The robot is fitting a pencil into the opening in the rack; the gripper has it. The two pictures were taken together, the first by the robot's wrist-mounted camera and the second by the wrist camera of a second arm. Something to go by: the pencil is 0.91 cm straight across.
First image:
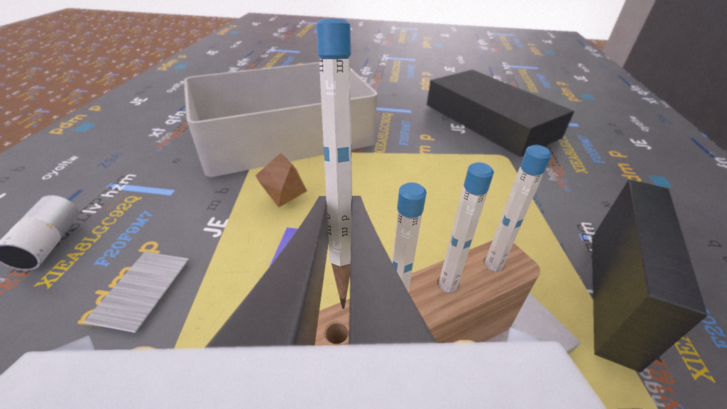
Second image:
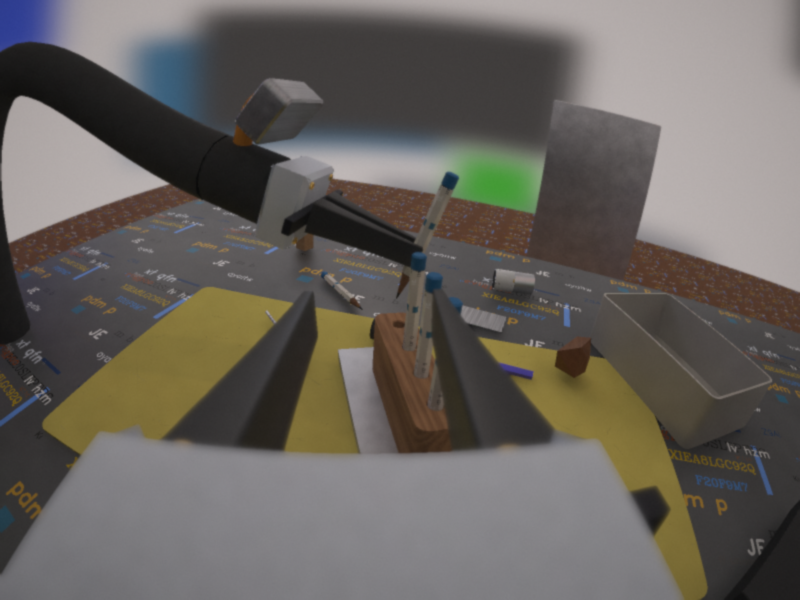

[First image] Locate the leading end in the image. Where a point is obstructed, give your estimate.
(343, 308)
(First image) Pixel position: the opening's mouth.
(337, 332)
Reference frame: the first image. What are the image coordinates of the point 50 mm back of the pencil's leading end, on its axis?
(338, 181)
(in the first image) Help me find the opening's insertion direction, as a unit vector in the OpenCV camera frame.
[-0.02, 0.76, 0.64]
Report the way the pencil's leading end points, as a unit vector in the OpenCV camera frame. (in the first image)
[0.00, 0.92, 0.39]
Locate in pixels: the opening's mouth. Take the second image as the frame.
(398, 324)
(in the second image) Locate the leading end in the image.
(396, 298)
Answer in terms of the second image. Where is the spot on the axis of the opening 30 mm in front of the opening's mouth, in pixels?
(402, 287)
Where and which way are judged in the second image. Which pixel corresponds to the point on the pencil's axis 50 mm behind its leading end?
(424, 236)
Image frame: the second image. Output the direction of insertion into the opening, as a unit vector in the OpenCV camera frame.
[-0.08, 0.88, 0.47]
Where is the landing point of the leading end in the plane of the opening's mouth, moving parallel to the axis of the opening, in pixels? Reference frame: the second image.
(394, 325)
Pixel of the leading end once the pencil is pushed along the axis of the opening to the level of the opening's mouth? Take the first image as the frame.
(344, 339)
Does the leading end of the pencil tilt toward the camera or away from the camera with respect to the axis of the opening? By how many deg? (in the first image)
Toward, 17 degrees
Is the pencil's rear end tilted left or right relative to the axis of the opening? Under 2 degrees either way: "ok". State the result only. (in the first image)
ok
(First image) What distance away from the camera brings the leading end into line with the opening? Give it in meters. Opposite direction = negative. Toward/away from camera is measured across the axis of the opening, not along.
0.0032
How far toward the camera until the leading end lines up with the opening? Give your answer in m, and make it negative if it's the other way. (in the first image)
-0.0032
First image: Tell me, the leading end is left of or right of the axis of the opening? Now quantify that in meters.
Right, 0.0029 m
